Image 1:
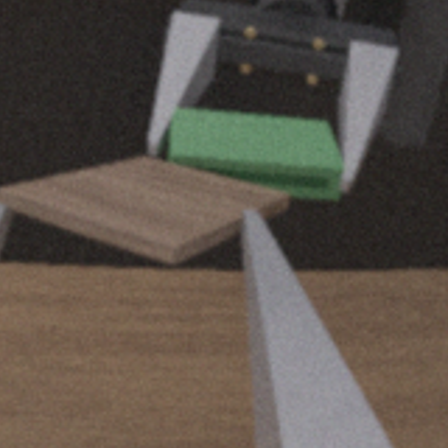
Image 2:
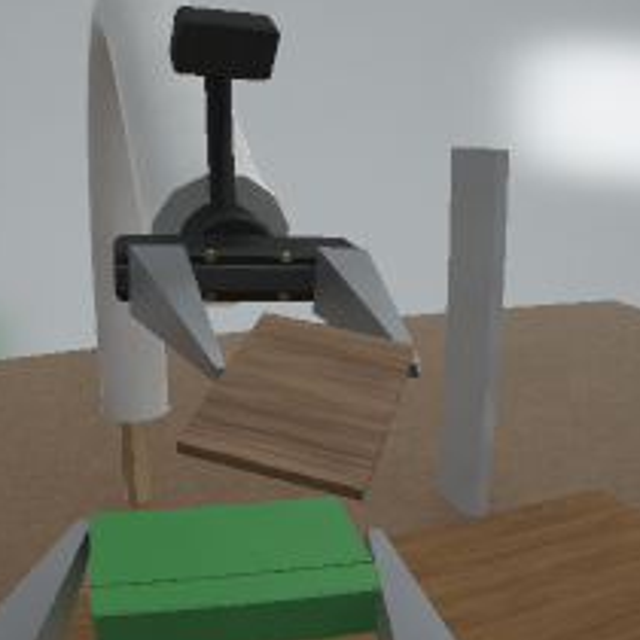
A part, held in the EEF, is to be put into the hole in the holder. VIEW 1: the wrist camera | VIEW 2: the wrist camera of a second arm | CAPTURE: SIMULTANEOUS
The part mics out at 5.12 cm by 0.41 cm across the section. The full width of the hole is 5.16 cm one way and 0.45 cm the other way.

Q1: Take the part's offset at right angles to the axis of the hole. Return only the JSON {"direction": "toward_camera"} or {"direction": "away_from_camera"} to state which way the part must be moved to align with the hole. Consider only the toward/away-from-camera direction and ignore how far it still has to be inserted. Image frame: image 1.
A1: {"direction": "away_from_camera"}
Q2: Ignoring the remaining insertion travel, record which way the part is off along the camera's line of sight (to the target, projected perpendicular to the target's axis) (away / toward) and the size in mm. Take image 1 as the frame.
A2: Toward, 9.6 mm
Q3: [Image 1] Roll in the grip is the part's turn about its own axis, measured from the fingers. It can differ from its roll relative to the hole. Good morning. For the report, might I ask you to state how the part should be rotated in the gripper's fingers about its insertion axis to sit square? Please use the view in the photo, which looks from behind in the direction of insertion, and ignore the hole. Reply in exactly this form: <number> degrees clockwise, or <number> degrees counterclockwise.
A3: 5 degrees counterclockwise
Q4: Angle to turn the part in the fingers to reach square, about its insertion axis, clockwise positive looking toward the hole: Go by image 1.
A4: -5°
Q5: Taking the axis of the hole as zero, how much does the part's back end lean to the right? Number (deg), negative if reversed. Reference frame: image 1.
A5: -25
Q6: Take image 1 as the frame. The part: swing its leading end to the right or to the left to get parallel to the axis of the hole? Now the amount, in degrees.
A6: Left, 25 deg
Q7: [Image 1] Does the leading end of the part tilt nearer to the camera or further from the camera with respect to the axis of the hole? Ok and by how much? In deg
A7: Further, 23 deg
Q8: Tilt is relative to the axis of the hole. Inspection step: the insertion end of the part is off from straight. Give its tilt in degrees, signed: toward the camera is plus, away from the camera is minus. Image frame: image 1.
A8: -23°
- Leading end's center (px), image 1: (213, 181)
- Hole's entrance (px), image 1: (256, 178)
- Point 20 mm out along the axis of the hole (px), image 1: (262, 208)
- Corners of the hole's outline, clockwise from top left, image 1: (181, 165), (332, 178), (329, 189), (179, 177)
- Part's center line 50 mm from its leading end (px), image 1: (126, 209)
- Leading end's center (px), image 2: (267, 471)
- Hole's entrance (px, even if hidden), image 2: (214, 527)
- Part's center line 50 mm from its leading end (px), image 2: (320, 367)
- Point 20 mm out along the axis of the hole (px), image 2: (203, 488)
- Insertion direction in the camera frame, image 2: [0.21, 0.41, -0.89]
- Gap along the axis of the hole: 15.6 mm
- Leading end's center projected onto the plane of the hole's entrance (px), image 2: (280, 500)
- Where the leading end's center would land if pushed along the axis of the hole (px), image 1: (211, 158)
